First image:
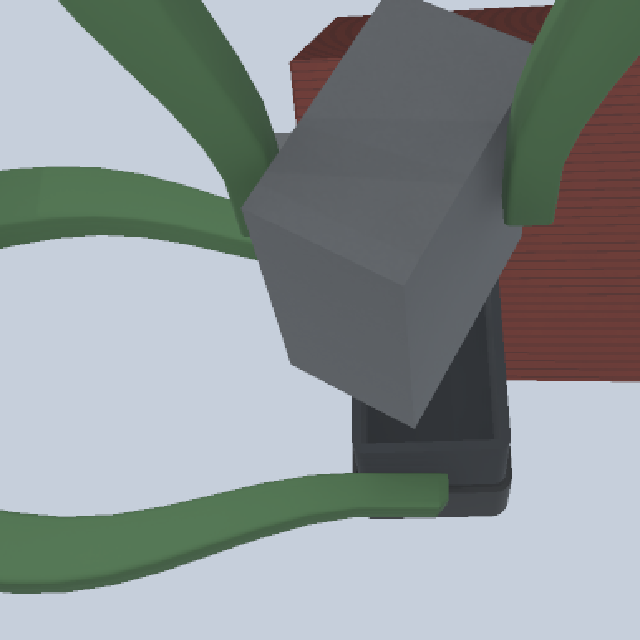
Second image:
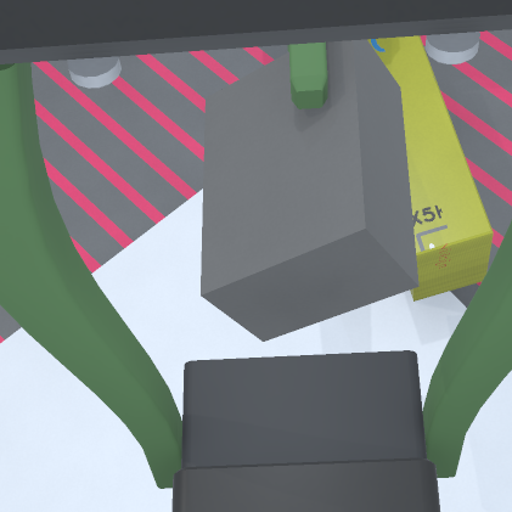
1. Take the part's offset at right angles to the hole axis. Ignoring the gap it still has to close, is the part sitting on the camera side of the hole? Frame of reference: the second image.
Yes
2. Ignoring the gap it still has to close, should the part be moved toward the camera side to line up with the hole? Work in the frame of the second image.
No
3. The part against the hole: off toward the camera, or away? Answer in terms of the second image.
toward the camera
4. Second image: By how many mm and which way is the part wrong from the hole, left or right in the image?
2 mm right
